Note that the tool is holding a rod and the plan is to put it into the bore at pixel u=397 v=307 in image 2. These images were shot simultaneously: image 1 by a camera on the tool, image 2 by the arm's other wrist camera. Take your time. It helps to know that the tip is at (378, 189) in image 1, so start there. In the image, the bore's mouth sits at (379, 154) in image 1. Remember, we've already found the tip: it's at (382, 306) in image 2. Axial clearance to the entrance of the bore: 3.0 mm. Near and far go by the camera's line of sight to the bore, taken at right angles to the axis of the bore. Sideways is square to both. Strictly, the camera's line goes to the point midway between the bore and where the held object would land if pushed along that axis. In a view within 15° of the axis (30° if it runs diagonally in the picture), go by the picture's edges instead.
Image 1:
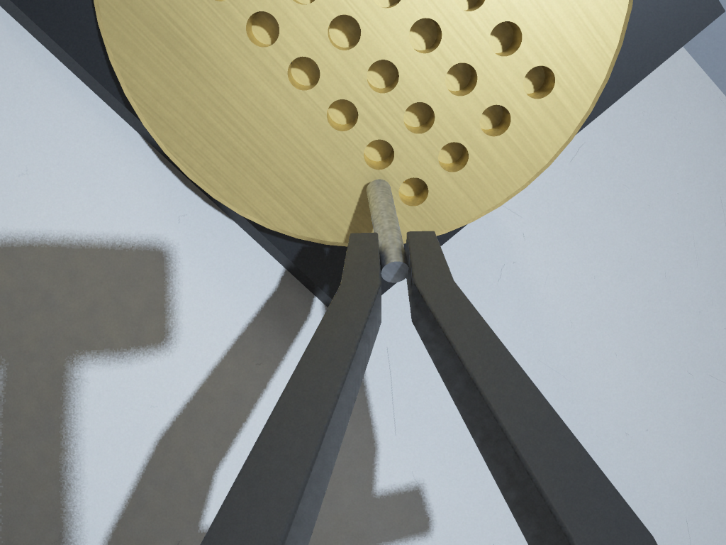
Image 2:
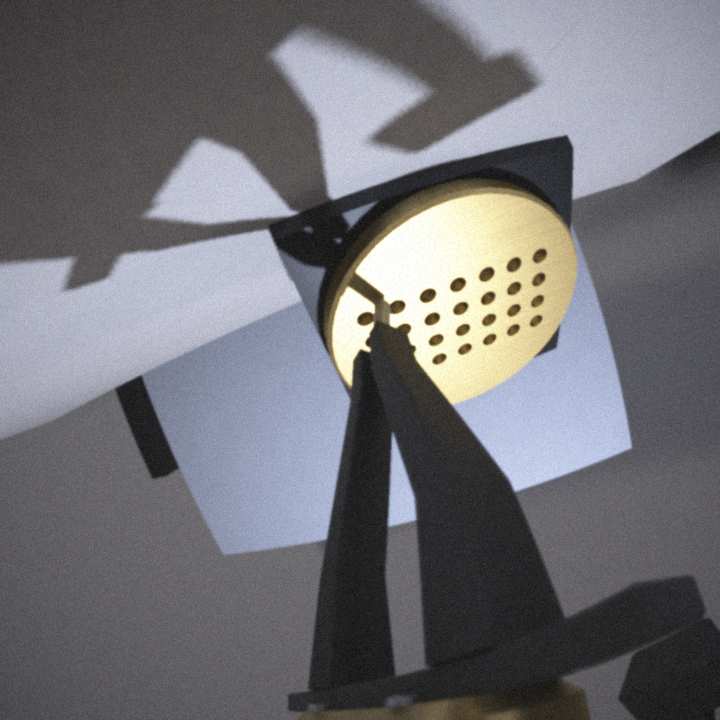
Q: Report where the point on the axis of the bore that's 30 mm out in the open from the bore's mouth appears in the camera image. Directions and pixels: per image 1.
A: (384, 188)

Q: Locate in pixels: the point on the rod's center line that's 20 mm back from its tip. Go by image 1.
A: (388, 236)

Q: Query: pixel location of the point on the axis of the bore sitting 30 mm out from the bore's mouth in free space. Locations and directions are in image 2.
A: (422, 356)

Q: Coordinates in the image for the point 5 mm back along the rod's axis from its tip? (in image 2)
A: (382, 313)

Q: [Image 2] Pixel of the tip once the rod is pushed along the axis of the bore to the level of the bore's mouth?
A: (380, 301)

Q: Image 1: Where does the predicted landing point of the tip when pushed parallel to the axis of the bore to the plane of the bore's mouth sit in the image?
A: (378, 186)

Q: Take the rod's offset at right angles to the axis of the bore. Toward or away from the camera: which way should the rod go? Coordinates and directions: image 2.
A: Away from the camera

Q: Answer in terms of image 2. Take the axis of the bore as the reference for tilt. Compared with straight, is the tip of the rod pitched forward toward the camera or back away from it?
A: The tip is pitched back away from the camera.

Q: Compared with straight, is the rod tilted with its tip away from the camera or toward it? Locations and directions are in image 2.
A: It's tilted with its tip away from the camera.

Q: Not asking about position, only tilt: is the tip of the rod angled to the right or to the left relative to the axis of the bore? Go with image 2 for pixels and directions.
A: right

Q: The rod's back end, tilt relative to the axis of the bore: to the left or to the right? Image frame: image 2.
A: left

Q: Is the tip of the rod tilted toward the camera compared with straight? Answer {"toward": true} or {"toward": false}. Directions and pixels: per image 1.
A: {"toward": true}

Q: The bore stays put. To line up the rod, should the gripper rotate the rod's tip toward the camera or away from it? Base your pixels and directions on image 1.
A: Rotate the tip 18° away from the camera.
